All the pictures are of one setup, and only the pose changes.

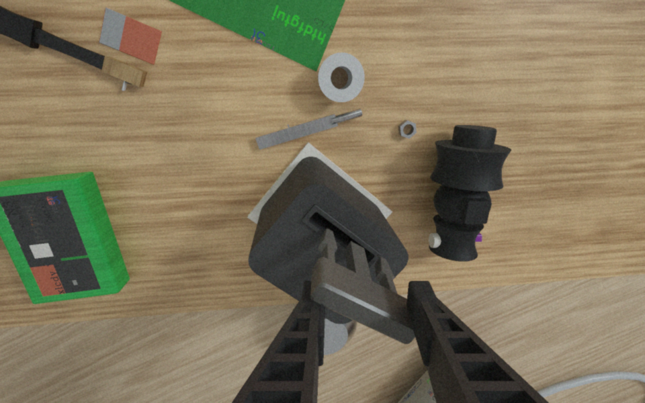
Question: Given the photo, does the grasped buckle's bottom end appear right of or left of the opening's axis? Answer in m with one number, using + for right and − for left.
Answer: 0.004

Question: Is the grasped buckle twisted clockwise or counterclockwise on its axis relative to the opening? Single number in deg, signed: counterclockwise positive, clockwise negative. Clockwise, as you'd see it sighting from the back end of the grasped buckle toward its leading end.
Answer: 10
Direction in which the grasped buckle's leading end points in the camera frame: [-0.03, -0.37, 0.93]

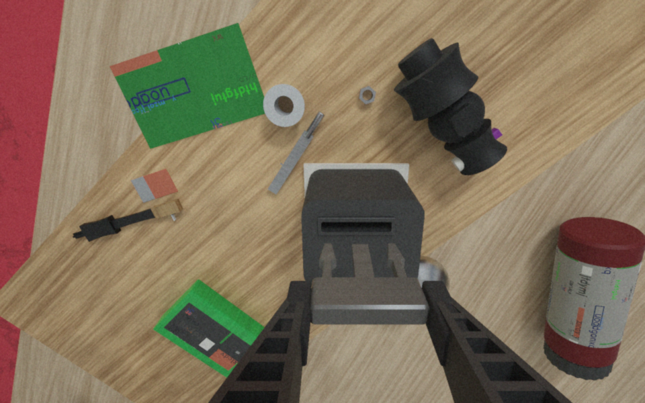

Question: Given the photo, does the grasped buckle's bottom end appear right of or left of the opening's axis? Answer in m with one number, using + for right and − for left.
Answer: 0.000

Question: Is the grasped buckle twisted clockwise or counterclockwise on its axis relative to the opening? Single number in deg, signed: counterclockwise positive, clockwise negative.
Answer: 0
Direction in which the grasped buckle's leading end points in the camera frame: [0.00, -0.37, 0.93]

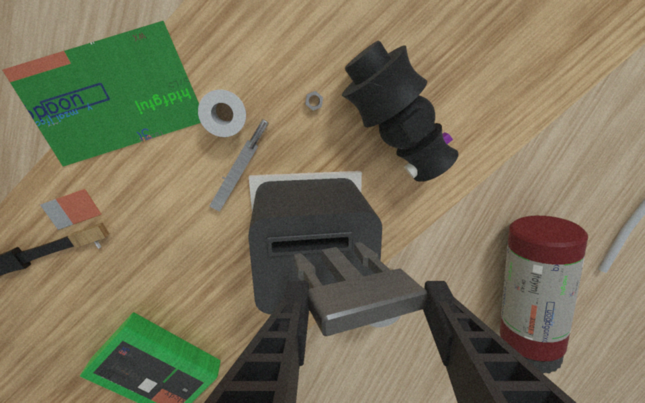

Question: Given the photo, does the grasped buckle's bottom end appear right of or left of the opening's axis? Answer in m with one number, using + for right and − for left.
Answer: 0.007

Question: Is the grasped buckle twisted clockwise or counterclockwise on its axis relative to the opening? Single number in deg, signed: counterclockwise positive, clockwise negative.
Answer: 0
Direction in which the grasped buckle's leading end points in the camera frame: [-0.37, -0.32, 0.87]
